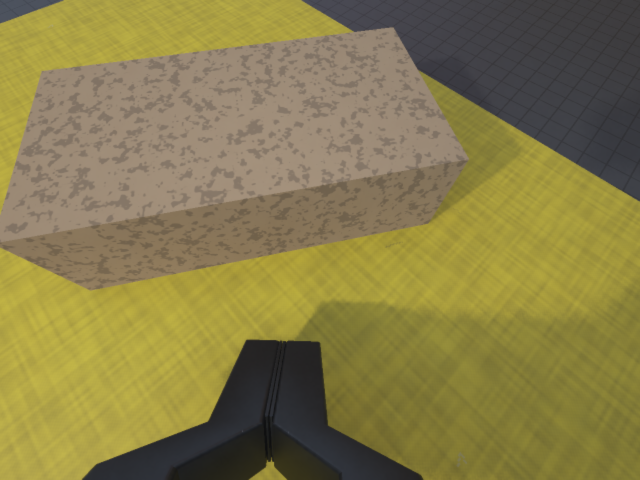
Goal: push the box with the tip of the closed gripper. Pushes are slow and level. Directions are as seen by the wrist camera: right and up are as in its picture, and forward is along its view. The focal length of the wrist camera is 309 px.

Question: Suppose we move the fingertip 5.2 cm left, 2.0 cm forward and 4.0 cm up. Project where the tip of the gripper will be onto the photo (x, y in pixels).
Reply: [142, 223]

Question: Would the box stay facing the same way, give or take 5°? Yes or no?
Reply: No

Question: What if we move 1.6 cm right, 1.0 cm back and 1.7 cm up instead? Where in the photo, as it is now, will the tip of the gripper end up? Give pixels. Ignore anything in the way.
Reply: [340, 310]

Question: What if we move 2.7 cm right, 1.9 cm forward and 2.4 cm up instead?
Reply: [366, 270]
